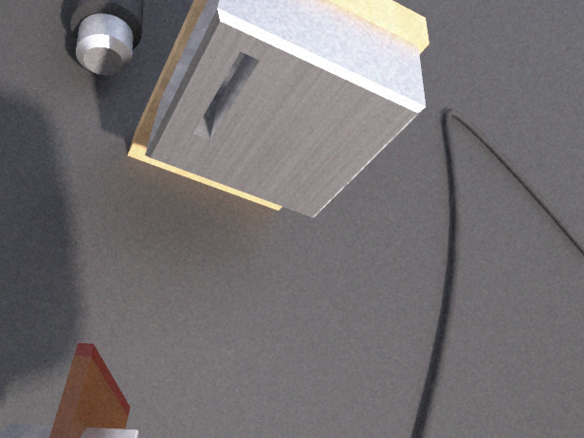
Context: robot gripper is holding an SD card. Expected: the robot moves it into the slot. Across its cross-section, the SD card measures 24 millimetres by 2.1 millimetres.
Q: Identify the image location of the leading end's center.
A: x=107, y=377
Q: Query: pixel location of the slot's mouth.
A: x=223, y=99
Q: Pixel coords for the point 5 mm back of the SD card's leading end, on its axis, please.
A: x=98, y=413
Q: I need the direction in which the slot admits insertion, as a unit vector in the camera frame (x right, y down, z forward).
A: [0.08, -0.79, 0.61]
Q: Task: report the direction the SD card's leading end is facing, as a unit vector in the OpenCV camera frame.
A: [0.08, -0.79, 0.61]
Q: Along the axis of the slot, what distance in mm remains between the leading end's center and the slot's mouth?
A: 61.6 mm
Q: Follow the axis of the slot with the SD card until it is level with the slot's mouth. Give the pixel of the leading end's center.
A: x=182, y=86
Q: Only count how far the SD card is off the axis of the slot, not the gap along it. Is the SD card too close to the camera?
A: Yes.
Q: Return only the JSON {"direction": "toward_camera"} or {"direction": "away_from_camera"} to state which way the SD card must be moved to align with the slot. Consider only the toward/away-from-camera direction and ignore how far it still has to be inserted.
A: {"direction": "away_from_camera"}
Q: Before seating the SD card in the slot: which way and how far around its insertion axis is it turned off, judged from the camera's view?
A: counterclockwise 26°
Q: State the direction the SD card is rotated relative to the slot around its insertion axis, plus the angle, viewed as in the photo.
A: counterclockwise, 26°
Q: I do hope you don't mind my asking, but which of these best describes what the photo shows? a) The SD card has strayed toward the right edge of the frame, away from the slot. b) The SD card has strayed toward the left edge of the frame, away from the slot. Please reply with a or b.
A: b
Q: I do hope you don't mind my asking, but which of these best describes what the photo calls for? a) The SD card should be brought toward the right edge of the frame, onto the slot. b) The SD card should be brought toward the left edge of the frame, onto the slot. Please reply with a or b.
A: a
